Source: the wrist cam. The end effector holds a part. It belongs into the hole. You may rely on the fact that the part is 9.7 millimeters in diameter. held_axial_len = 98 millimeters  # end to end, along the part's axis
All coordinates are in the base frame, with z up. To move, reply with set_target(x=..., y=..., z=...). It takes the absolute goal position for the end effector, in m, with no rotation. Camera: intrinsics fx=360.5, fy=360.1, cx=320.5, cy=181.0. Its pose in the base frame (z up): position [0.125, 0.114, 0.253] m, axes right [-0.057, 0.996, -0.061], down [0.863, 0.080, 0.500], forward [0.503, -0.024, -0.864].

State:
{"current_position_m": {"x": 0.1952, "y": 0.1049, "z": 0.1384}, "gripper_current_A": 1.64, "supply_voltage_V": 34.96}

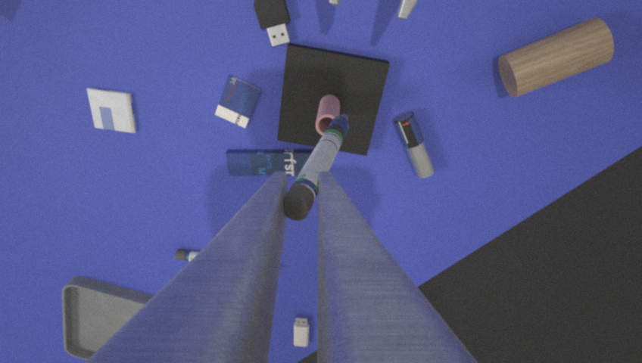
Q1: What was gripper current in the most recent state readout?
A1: 1.64 A
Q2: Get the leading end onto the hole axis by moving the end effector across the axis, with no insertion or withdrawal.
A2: set_target(x=0.2068, y=0.0943, z=0.1384)
